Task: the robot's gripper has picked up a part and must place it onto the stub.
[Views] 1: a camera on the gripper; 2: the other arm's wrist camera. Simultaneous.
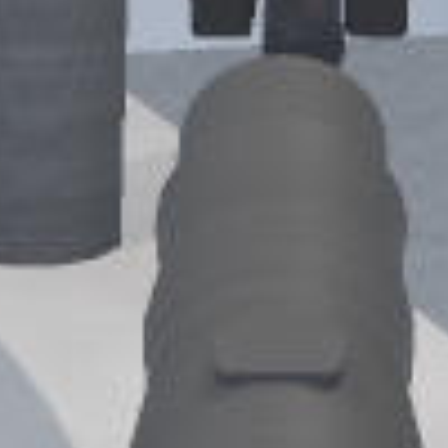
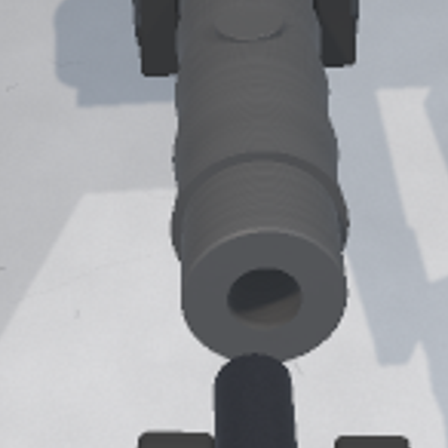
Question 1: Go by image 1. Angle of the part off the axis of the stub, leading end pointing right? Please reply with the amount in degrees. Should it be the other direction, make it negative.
0
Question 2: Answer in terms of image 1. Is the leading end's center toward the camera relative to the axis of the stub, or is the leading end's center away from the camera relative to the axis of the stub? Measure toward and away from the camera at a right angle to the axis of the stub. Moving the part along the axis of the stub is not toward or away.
Away
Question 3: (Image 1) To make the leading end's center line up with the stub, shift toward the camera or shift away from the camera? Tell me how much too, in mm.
1.0 mm toward
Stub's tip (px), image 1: x=303, y=59
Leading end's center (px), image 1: x=282, y=144
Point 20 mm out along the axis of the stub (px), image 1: x=302, y=189
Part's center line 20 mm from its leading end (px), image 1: x=280, y=292
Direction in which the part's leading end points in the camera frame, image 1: [-0.02, -0.40, 0.92]
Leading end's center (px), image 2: x=264, y=299
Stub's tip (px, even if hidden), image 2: x=252, y=372
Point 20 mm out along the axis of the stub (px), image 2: x=246, y=240
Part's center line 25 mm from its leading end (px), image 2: x=256, y=158
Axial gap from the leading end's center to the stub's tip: 11.7 mm
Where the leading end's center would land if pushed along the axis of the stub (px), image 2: x=269, y=381
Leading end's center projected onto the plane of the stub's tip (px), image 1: x=284, y=70
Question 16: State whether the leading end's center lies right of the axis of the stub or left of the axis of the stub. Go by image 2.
Right
